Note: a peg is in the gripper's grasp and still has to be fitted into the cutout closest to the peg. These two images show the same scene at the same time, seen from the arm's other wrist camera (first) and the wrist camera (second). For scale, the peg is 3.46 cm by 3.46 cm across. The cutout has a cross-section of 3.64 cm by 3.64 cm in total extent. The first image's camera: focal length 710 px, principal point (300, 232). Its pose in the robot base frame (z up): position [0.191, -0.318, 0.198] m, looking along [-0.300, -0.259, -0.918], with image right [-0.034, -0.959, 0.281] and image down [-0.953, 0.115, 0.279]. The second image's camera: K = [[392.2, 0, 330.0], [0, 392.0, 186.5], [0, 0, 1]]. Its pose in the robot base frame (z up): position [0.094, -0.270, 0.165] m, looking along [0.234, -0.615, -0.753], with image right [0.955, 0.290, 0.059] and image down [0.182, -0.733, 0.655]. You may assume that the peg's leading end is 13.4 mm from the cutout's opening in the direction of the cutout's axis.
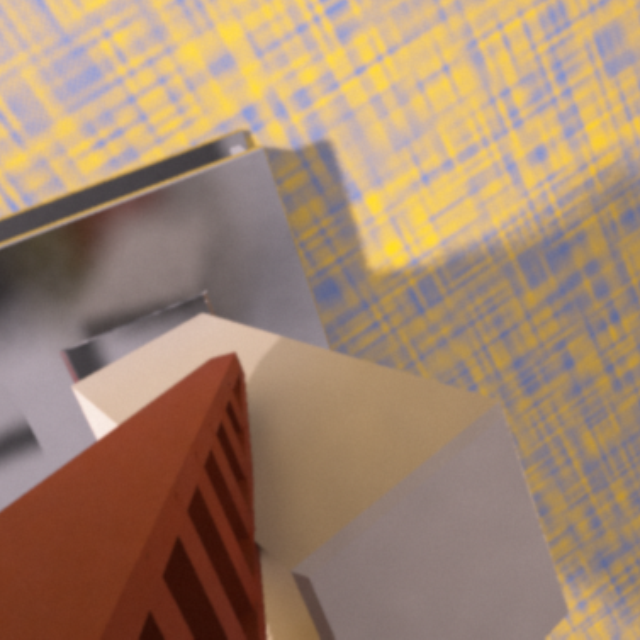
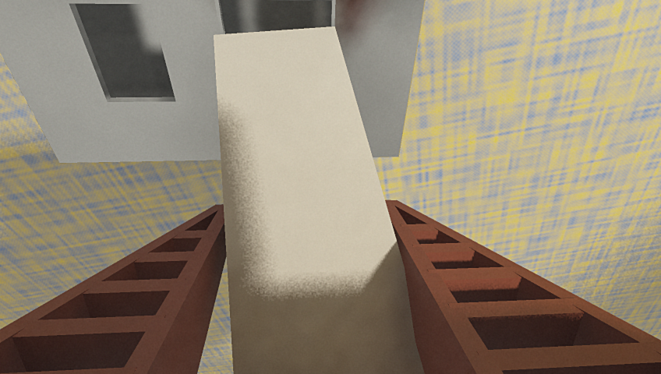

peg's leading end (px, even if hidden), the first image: (167, 409)
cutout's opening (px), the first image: (161, 383)
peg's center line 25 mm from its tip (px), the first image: (209, 437)
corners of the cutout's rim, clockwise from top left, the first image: (64, 353), (203, 296), (249, 410), (121, 467)
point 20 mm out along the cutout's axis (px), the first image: (170, 424)
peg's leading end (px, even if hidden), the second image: (278, 73)
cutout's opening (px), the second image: (279, 56)
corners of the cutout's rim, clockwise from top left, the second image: (217, 0), (332, 1), (329, 102), (233, 103)
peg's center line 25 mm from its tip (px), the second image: (288, 133)
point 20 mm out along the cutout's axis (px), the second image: (276, 82)
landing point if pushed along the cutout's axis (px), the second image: (279, 56)
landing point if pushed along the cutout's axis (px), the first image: (161, 383)

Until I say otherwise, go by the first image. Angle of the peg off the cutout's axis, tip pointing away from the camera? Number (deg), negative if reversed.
12

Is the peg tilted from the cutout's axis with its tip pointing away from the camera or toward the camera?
away

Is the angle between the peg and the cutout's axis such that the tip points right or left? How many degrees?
left, 17°

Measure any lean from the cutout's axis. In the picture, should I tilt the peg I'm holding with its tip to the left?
No

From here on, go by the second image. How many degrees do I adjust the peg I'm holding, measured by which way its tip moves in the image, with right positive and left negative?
11°

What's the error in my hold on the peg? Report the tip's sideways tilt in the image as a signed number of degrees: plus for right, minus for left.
-11°
